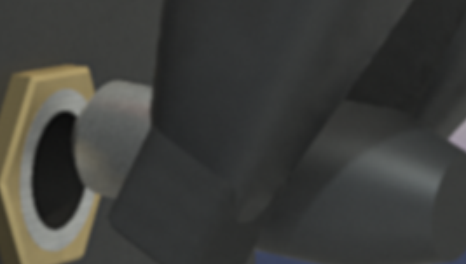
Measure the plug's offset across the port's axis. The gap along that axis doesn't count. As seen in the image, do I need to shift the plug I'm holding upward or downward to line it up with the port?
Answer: downward
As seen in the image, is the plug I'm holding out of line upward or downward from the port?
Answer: upward
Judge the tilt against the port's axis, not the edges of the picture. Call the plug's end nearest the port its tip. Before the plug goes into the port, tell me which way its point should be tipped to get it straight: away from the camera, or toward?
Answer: Toward
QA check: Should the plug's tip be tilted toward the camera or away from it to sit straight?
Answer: The tip should be tilted 6° toward the camera.
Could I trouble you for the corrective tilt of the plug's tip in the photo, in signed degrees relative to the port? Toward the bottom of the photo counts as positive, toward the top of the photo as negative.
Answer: +4°
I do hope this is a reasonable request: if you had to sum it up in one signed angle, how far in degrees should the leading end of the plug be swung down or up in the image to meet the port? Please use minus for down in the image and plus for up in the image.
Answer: -4°
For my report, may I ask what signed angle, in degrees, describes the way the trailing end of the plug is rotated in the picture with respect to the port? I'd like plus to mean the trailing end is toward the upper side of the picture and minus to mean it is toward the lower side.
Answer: -4°
